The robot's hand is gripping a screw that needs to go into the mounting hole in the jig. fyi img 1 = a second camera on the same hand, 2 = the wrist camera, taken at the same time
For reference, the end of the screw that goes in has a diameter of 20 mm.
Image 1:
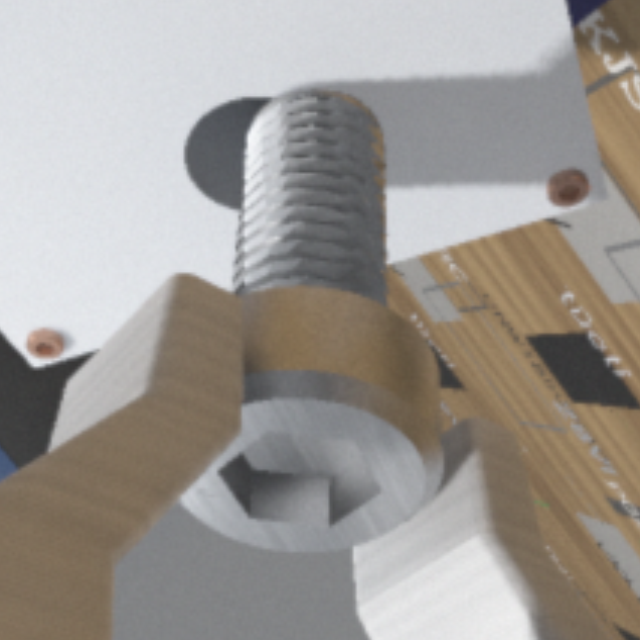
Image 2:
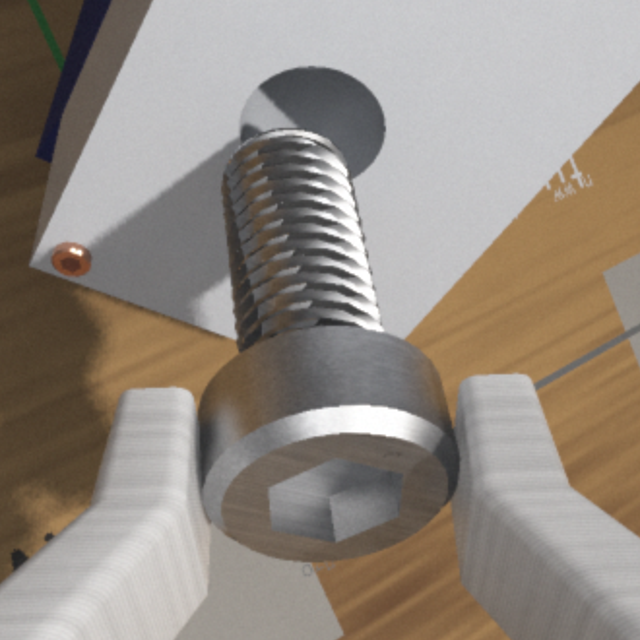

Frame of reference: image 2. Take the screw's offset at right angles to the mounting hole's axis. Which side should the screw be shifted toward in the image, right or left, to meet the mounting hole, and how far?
Right, 4.1 mm
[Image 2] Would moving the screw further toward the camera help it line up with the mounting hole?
Yes
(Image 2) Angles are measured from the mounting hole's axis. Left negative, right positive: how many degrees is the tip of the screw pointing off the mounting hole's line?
-6°
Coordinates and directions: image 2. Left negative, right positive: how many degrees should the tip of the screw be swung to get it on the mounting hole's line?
6°
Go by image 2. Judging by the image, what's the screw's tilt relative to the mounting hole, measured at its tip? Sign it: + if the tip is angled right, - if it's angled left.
-6°
